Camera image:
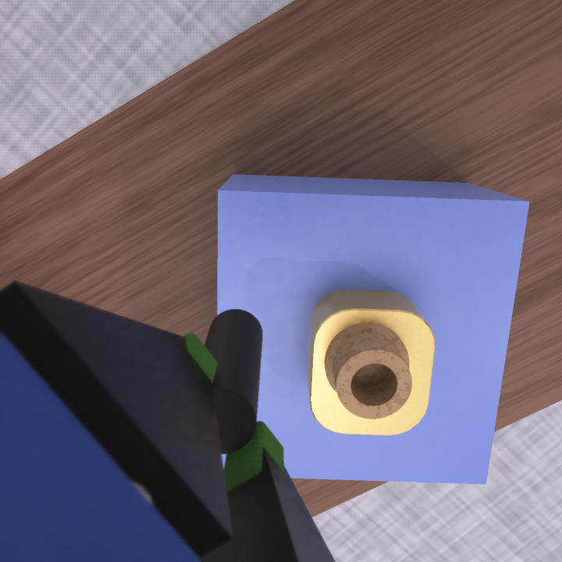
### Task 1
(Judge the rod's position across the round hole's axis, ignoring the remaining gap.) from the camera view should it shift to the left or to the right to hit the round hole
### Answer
to the right

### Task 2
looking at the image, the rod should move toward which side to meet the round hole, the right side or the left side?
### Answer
the right side

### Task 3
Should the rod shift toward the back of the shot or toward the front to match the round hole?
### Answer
Toward the back

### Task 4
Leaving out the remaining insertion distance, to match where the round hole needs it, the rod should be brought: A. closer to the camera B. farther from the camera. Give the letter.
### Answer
B

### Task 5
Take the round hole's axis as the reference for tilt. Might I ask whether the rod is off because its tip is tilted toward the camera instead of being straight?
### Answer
Yes
